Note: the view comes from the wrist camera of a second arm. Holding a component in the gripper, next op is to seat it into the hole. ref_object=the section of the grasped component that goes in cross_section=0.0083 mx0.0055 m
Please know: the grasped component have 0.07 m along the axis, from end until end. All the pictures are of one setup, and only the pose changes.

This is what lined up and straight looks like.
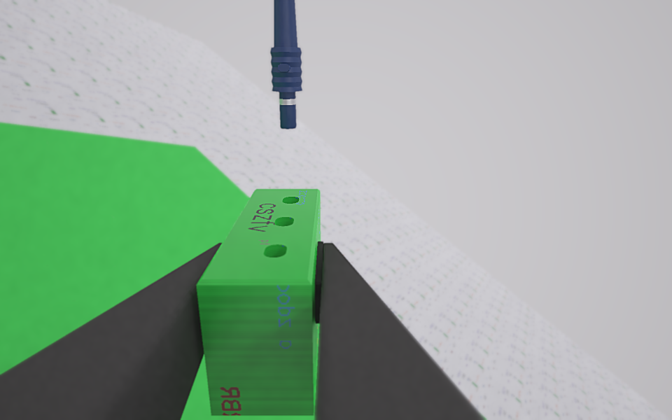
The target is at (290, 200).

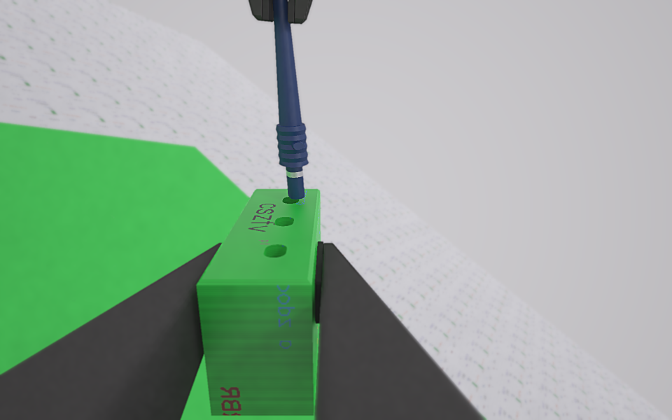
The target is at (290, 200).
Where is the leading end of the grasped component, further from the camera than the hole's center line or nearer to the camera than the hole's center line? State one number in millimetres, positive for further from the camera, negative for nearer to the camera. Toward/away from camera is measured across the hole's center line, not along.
-0.2
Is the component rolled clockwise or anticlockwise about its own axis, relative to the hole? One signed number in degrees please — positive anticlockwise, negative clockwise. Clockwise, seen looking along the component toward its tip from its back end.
20
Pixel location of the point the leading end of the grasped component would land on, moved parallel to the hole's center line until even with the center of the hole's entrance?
(296, 200)

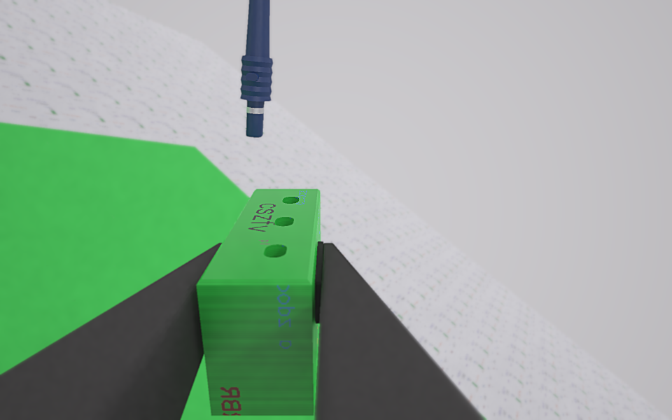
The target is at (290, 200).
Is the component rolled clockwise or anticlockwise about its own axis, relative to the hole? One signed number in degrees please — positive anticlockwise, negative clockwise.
-1
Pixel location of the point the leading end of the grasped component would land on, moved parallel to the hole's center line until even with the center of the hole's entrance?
(258, 200)

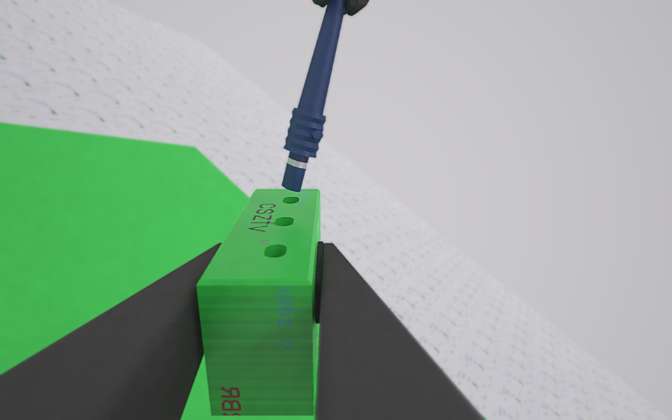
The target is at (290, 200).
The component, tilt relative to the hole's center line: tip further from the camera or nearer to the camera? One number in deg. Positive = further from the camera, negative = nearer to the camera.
-5
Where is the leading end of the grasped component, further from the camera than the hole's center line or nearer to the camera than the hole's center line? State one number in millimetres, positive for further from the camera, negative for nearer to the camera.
-11.9
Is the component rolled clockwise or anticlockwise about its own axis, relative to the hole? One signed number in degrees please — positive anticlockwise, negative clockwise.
30
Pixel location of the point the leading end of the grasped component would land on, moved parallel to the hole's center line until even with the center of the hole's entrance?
(291, 210)
